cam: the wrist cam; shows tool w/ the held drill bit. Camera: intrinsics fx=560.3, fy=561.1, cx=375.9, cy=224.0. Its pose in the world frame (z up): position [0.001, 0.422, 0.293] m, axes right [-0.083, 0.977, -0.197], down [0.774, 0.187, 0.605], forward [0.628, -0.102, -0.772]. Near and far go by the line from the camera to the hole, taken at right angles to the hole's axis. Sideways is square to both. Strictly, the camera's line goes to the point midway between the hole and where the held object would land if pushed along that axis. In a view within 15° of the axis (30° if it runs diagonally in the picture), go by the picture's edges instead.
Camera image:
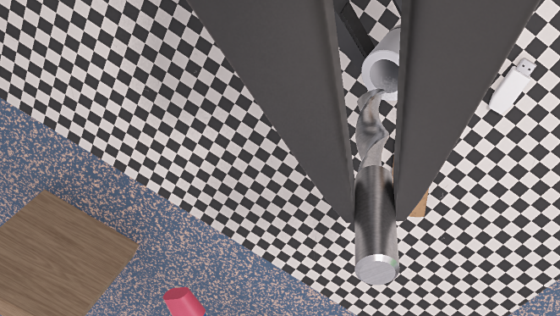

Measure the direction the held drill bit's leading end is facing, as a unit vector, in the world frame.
[-0.07, -0.23, -0.97]
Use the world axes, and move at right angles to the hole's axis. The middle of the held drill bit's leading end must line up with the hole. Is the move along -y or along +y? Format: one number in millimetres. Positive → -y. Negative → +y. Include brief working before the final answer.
Move right ≈ -0.1 mm, along [0.49, 0.87, 0.10]
Move to the far side ≈ -6.3 mm, along [0.87, -0.48, -0.11]
y: -0.1 × 0.87 + -6.3 × -0.48 = 2.9 mm
Answer: -2.9
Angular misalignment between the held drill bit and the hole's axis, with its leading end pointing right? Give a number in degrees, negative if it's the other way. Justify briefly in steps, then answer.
Leading end at [371, 97]
50 mm back along its center line: [373, 173]
If it were straight, that would be at [321, 162]
The difference has a component of 48.1 px right
At about 2.96 px/mm, that's 48.1 / 2.96 = 16.2 mm
Its back end leans asin(16.2 / 50) = 19° that way, so its leading end points left
Answer: -19
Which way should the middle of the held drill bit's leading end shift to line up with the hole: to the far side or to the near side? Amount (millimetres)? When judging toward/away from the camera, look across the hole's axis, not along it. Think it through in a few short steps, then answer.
Leading end at [371, 97], hole at [386, 76]
Gap along the axis ≈ 9.4 mm
Pushed straight in, it lands at [378, 87]
Its miss has a component of 13.2 px to the far side
Scale that way ≈ 2.11 px/mm
Offset = 13.2 / 2.11 = 6.3 mm
Answer: 6.3 mm to the near side
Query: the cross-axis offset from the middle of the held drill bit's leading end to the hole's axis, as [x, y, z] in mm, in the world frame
[-5.5, 2.9, 0.6]
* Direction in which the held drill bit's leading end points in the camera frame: [-0.03, -0.68, 0.73]
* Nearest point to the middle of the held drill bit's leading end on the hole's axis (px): [378, 86]
